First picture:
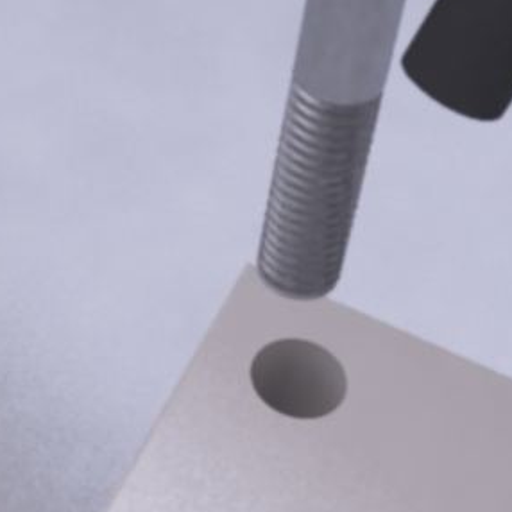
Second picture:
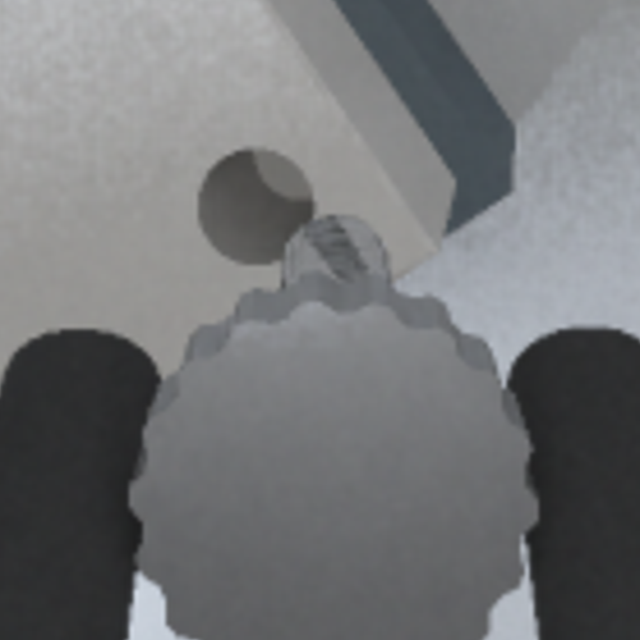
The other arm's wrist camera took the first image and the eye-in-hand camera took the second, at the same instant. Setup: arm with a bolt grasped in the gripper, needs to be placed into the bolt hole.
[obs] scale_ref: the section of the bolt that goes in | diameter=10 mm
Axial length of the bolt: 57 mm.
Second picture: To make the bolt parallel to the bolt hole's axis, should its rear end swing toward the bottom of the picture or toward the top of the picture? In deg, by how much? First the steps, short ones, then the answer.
Tip at [336, 265]
50 mm back along its center line: [334, 463]
If it were straight, that would be at [247, 444]
The difference has a component of 18.4 px toward the bottom of the picture
At about 16.04 px/mm, that's 18.4 / 16.04 = 1.1 mm
Its rear end leans asin(1.1 / 50) = 1° that way, so its tip points toward the top of the picture
Final answer: 1 degree up

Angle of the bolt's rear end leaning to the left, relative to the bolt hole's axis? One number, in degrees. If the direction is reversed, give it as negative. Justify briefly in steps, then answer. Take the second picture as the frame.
Tip at [336, 265]
50 mm back along its center line: [334, 463]
If it were straight, that would be at [247, 444]
The difference has a component of 87.2 px to the right
At about 15.89 px/mm, that's 87.2 / 15.89 = 5.5 mm
Its rear end leans asin(5.5 / 50) = 6° that way, so its tip points to the left
Final answer: -6

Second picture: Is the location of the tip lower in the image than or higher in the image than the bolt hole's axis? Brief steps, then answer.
Tip at [336, 265], bolt hole at [255, 207]
Gap along the axis ≈ 7.9 mm
Pushed straight in, it lands at [345, 247]
Its miss has a component of 39.1 px toward the bottom of the picture
Scale that way ≈ 10.37 px/mm
Offset = 39.1 / 10.37 = 3.8 mm
Final answer: lower
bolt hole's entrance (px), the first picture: [298, 378]
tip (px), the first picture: [297, 272]
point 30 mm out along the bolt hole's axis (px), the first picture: [355, 210]
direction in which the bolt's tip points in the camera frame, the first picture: [-0.04, 0.72, 0.70]
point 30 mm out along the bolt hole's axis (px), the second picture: [195, 278]
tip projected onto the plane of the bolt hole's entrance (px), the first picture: [284, 312]
